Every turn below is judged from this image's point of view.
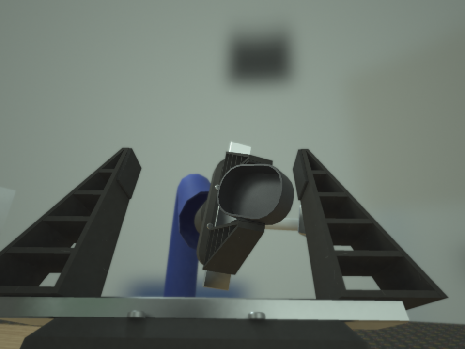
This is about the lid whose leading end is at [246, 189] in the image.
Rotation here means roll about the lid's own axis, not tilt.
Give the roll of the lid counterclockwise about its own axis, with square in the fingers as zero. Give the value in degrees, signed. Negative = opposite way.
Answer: -5.0

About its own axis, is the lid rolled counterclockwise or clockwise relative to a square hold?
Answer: clockwise

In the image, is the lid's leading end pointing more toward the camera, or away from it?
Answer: toward
